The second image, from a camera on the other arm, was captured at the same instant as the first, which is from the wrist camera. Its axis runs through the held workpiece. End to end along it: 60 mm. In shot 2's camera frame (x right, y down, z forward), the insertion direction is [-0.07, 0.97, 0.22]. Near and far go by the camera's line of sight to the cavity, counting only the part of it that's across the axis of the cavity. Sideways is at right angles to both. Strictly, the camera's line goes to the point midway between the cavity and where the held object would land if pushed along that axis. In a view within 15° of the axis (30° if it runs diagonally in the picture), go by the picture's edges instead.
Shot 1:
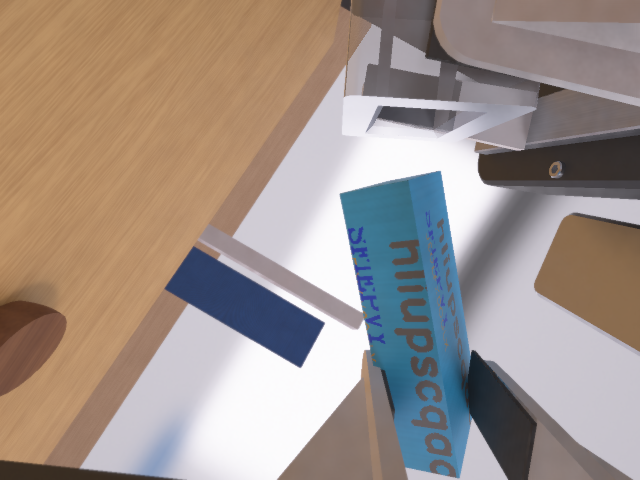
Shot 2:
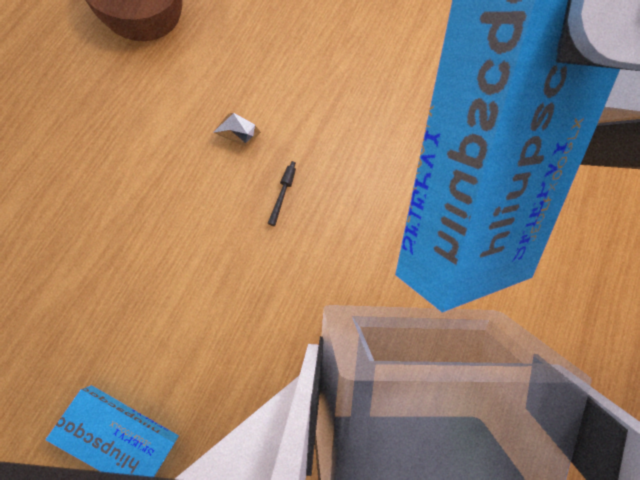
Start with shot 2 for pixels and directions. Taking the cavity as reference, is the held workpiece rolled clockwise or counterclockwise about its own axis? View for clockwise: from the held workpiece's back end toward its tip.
Counterclockwise

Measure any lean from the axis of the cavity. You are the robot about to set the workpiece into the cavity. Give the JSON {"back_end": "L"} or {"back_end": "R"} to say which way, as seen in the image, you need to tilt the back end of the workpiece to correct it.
{"back_end": "L"}

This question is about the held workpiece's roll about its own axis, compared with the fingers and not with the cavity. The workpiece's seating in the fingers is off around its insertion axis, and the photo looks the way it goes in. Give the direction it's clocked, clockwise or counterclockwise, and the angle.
counterclockwise, 26.0°

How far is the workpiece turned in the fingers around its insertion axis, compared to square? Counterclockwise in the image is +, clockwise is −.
26.0°

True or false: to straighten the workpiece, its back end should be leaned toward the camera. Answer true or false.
false

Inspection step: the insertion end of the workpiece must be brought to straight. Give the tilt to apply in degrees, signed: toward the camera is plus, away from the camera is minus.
14.5°

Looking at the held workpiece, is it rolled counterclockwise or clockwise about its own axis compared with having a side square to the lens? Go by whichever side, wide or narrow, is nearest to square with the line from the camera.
Clockwise

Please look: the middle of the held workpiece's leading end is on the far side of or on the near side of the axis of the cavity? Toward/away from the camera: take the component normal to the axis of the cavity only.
Far side
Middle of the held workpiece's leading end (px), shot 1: [395, 180]
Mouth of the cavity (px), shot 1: [413, 125]
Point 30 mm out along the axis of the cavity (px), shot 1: [400, 253]
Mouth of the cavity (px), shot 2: [437, 337]
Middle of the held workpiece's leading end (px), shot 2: [465, 276]
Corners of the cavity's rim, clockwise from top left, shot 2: [360, 319], [486, 322], [528, 358], [376, 355]
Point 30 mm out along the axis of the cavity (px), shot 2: [458, 201]
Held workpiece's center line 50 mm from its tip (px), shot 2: [547, 17]
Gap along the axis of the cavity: 13 mm
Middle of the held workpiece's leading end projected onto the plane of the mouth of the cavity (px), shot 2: [456, 330]
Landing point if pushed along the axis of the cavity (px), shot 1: [401, 119]

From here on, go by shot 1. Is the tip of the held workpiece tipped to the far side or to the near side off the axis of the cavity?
Near side
